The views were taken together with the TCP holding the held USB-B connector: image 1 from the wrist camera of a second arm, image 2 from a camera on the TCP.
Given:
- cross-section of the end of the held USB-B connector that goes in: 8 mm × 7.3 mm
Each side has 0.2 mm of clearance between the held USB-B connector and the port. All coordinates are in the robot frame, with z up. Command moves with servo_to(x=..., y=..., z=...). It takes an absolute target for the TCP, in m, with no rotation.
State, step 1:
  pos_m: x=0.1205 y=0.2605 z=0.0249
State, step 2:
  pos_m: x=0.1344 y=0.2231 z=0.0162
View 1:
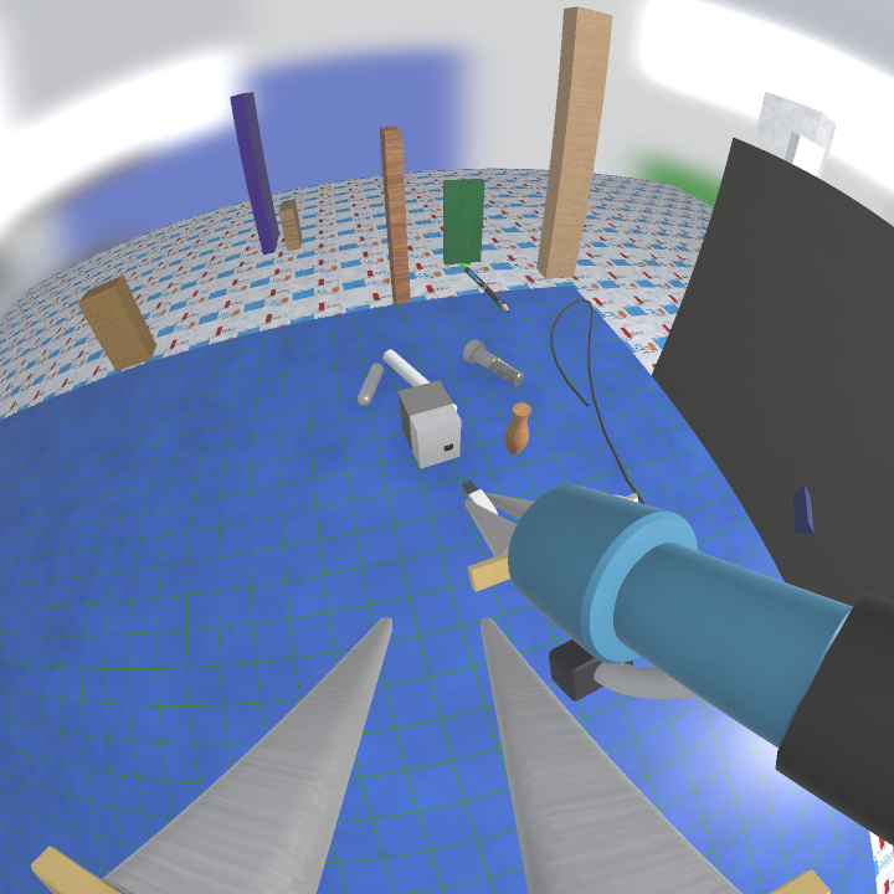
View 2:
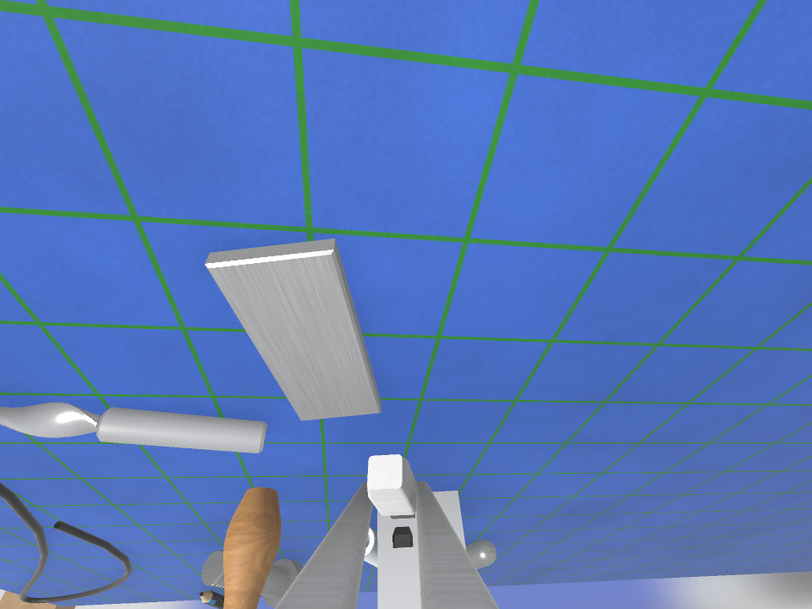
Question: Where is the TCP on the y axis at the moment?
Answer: 0.2231 m
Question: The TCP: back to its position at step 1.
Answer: servo_to(x=0.1205, y=0.2605, z=0.0249)
